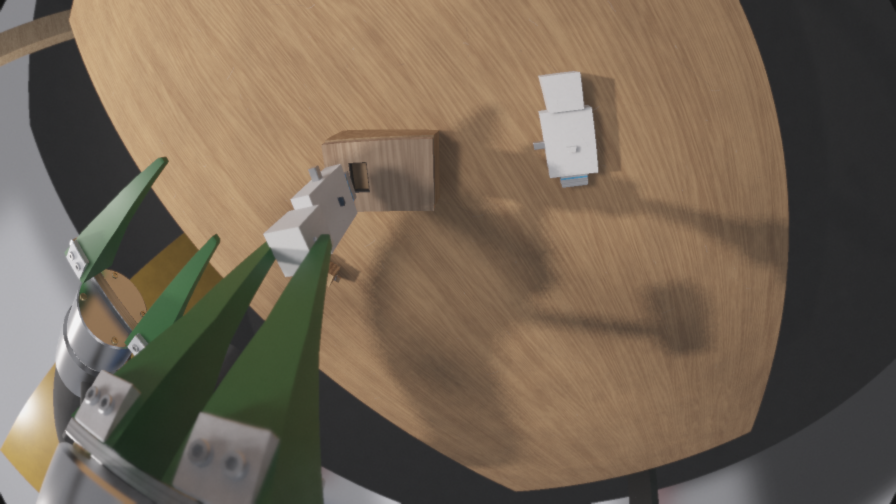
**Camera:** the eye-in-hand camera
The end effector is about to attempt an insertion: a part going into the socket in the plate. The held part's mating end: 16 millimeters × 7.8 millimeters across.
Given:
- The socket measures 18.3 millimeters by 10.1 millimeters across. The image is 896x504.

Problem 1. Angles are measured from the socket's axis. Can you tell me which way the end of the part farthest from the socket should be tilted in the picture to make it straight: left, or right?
Right
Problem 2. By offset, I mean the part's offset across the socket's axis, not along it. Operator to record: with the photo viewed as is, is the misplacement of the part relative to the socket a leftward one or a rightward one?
Leftward
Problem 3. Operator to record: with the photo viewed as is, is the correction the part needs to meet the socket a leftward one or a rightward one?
Rightward
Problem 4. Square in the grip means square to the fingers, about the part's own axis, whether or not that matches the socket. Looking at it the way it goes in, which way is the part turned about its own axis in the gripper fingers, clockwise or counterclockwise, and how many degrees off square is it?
11° counterclockwise
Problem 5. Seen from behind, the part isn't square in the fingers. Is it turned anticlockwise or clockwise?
anticlockwise
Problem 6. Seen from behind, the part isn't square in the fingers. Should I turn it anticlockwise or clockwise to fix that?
clockwise
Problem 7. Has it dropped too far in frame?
No
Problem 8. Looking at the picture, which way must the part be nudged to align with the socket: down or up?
Down
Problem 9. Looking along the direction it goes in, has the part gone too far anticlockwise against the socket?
Yes
